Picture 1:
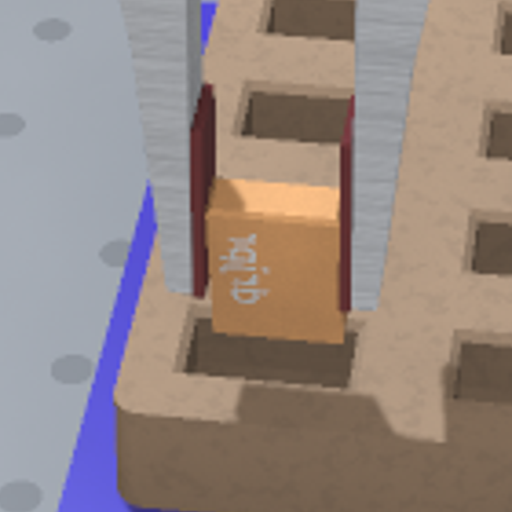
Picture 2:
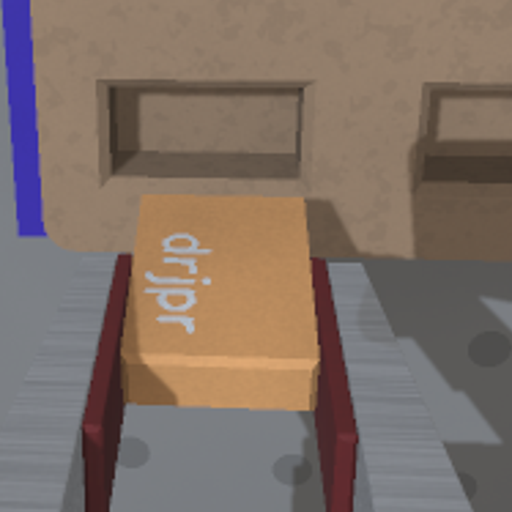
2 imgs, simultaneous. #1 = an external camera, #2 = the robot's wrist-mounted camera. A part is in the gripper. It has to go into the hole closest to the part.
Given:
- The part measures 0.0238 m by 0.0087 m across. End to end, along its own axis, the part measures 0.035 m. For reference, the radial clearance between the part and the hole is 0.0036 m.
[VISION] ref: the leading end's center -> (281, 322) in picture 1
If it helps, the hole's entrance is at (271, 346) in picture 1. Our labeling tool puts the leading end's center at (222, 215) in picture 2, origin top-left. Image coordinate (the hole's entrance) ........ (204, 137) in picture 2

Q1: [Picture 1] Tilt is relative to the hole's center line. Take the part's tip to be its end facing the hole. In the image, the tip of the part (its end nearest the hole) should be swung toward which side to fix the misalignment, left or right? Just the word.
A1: left

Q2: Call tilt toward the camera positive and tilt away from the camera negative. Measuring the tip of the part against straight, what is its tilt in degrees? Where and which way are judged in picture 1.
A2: -10°

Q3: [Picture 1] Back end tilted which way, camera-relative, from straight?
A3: Toward the camera.

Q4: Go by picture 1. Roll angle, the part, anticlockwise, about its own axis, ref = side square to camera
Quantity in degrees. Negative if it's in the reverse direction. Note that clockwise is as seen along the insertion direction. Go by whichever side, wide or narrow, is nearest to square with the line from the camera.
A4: -10

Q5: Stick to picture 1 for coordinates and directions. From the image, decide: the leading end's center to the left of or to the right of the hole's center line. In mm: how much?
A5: right, 2 mm

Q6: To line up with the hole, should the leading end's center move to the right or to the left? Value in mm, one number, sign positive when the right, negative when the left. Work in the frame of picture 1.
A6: -2

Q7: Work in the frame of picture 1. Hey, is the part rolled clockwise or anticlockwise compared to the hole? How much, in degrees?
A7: 0°

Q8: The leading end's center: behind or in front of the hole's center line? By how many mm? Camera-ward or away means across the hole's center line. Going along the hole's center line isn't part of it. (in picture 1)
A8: in front, 8 mm

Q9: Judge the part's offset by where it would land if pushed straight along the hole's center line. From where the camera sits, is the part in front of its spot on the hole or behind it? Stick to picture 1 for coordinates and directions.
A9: in front
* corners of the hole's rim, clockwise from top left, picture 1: (196, 310), (358, 325), (348, 382), (182, 367)
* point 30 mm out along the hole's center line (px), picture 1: (271, 222)
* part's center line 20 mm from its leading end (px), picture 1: (278, 252)
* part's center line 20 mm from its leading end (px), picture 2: (220, 305)
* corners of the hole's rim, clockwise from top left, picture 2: (106, 89), (304, 91), (300, 184), (109, 180)
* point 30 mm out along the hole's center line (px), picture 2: (199, 221)
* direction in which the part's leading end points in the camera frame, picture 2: [0.08, -0.54, 0.84]
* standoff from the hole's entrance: 13 mm
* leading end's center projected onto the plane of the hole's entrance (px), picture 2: (222, 180)
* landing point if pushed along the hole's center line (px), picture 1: (281, 374)
